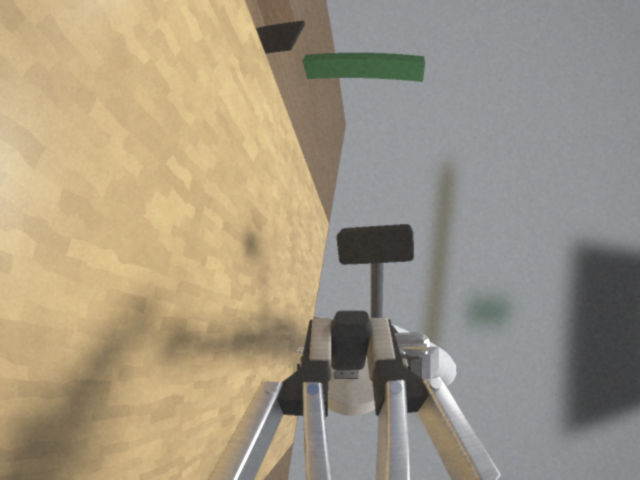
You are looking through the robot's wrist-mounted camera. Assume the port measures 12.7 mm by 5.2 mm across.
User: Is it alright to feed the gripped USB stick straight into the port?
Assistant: Yes. It's lined up and straight, so push it straight in.
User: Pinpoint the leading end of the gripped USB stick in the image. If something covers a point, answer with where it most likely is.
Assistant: x=346, y=374
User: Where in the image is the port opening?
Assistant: x=346, y=375
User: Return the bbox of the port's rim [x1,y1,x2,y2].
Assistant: [334, 370, 358, 379]
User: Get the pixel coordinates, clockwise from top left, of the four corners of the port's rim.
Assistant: x=334, y=370, x=358, y=370, x=358, y=378, x=334, y=379
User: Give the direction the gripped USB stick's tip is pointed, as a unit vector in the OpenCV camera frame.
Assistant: [0.00, 0.85, 0.52]
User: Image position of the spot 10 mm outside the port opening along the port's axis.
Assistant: x=347, y=365
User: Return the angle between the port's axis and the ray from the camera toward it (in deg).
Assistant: 30°
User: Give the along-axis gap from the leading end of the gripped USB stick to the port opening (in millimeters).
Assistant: 0 mm
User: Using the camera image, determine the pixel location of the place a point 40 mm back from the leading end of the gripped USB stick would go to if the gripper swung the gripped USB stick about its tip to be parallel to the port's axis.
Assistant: x=351, y=328
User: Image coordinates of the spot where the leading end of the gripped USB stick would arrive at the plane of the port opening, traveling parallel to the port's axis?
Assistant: x=346, y=375
